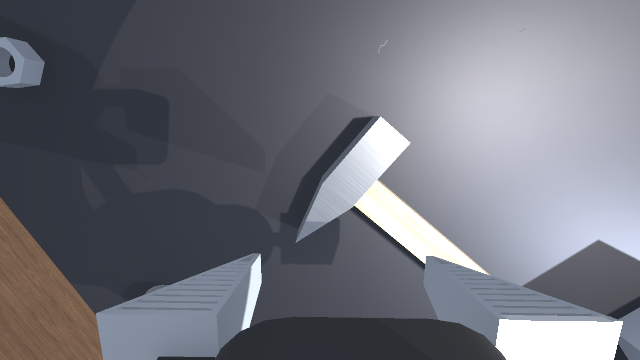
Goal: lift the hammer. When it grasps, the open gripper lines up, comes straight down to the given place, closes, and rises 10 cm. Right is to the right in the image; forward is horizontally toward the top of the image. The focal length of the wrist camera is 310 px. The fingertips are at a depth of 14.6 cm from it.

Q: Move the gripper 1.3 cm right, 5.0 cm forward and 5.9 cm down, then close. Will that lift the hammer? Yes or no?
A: Yes
